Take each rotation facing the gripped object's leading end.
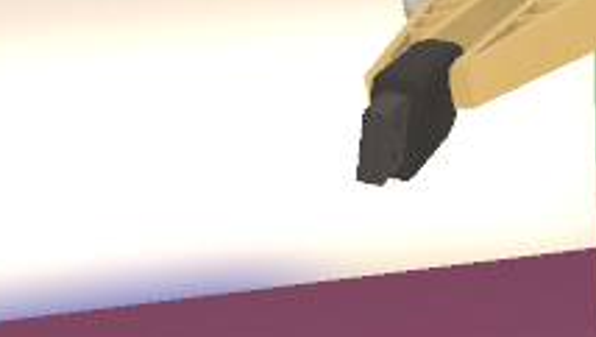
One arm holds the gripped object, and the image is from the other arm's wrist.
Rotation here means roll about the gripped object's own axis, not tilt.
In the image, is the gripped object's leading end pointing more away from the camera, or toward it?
Toward

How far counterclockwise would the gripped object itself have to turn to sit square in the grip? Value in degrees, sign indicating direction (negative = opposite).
18

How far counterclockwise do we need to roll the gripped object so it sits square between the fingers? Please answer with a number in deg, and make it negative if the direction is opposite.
18
